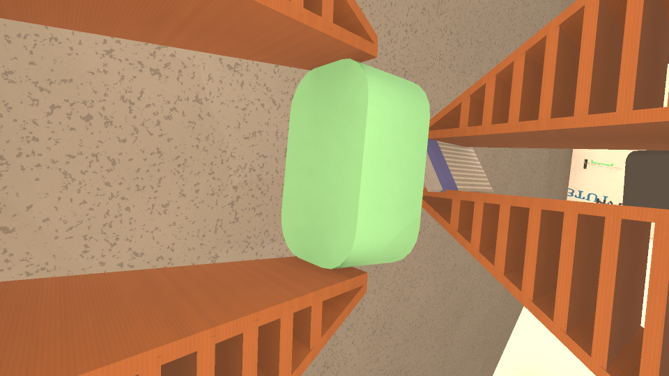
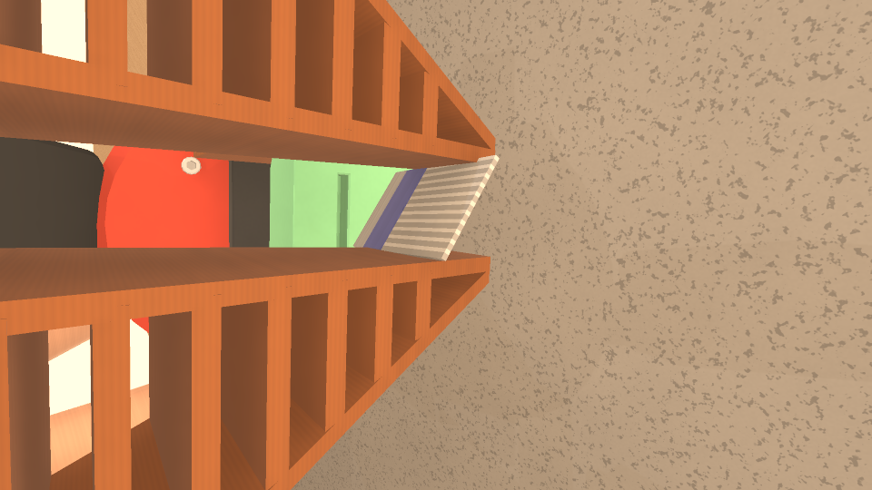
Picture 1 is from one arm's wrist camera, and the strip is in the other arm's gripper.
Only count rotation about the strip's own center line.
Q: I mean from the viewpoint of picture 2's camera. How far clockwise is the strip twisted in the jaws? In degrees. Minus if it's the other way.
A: 31.4
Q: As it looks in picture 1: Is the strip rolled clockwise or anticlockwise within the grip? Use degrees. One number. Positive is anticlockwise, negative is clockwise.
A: 31.4
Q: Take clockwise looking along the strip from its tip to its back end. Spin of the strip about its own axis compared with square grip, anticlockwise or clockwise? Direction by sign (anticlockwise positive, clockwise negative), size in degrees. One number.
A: 31.4
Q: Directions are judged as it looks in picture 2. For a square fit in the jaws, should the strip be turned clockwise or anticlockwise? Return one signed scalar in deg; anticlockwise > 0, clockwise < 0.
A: 31.4
